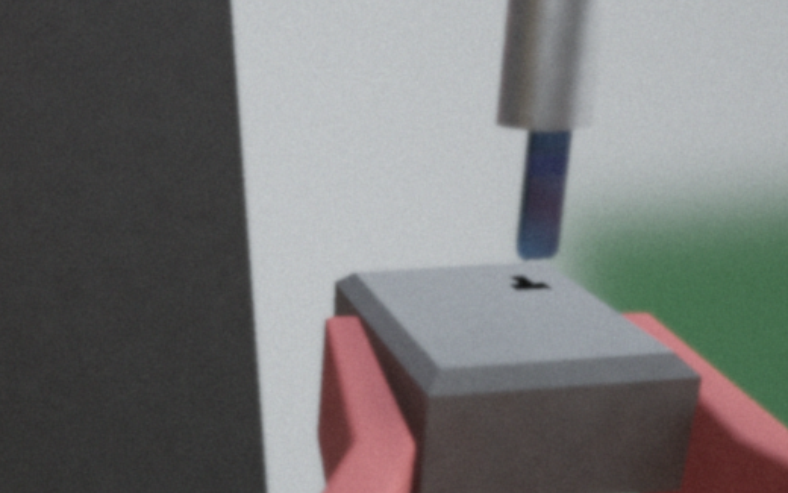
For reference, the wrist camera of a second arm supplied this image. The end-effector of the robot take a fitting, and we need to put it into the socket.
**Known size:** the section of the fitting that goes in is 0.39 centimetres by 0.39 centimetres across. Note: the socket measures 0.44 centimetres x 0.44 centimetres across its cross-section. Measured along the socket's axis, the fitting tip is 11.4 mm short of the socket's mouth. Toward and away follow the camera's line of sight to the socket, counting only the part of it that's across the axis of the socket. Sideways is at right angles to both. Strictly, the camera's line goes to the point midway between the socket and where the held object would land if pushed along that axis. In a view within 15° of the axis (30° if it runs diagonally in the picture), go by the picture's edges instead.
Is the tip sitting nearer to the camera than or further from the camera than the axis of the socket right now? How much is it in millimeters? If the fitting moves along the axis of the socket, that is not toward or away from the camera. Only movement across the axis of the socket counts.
Nearer, 21 mm

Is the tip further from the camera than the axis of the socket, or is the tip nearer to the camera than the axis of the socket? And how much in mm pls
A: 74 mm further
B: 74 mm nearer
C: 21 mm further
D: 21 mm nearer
D
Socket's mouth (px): (525, 282)
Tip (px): (529, 254)
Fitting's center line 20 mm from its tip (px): (550, 63)
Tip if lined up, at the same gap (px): (534, 197)
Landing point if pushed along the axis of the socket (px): (518, 353)
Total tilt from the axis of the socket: 0 degrees
